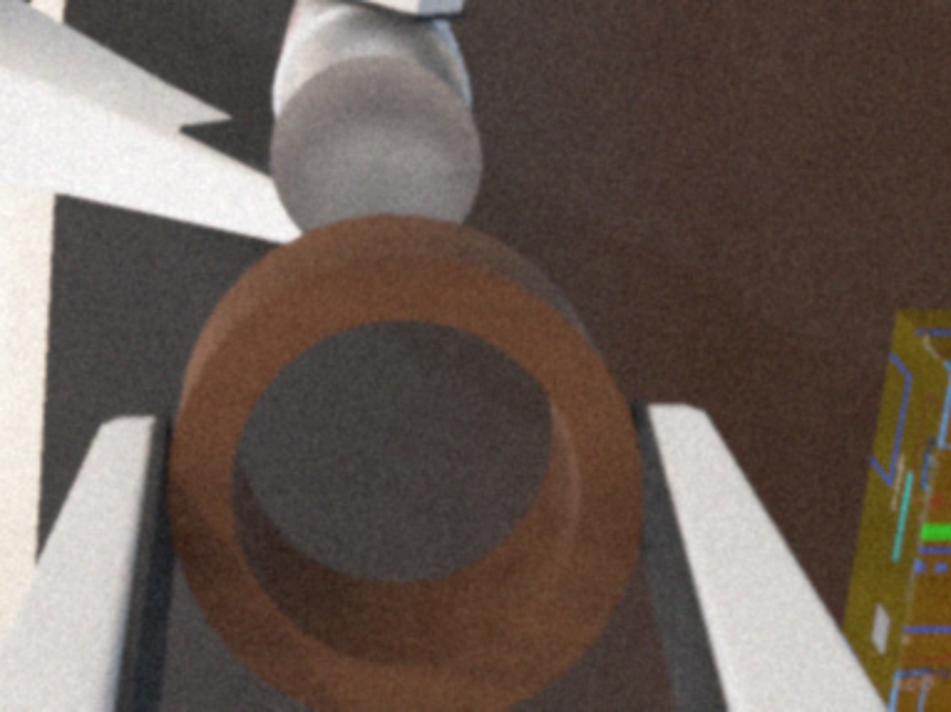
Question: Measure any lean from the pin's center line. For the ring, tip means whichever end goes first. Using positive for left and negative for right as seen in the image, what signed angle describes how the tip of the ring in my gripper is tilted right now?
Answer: 2°
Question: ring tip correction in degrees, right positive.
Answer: 2
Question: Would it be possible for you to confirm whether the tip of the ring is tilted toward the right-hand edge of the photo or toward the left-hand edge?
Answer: It is tilted toward the left-hand edge.
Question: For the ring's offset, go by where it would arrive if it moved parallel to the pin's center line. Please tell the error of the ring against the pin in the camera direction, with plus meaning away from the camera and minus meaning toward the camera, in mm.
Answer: +13.3 mm
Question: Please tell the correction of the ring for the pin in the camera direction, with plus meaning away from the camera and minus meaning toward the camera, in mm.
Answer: -13.3 mm
